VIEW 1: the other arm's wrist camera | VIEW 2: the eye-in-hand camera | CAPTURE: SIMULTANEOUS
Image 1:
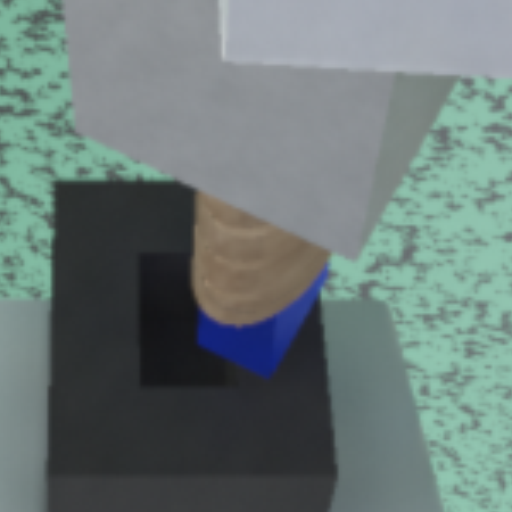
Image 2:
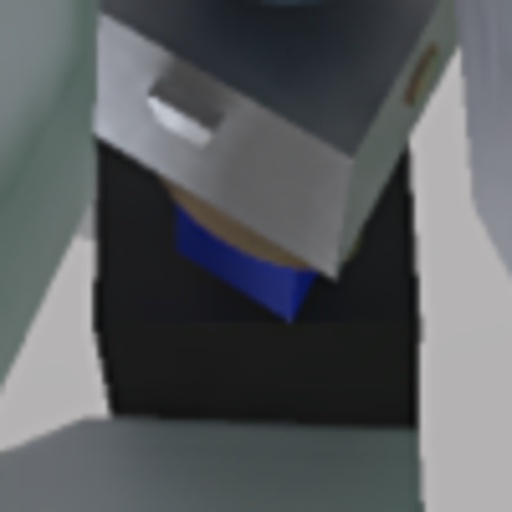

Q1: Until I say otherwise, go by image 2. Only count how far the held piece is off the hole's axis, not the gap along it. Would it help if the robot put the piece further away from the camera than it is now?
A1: Yes

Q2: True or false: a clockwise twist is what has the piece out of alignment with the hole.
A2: True

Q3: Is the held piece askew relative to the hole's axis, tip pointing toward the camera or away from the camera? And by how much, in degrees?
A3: 0°
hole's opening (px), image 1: (186, 318)
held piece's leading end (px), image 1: (262, 314)
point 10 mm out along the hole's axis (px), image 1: (193, 232)
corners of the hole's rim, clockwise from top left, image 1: (137, 252), (230, 252), (238, 387), (139, 387)
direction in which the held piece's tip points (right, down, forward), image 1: [0.01, 0.72, 0.69]
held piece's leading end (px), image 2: (252, 253)
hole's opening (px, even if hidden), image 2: (254, 183)
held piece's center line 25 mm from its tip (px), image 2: (264, 50)
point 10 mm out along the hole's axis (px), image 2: (247, 108)
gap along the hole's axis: 0.8 mm
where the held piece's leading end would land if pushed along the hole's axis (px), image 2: (252, 258)
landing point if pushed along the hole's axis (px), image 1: (261, 320)
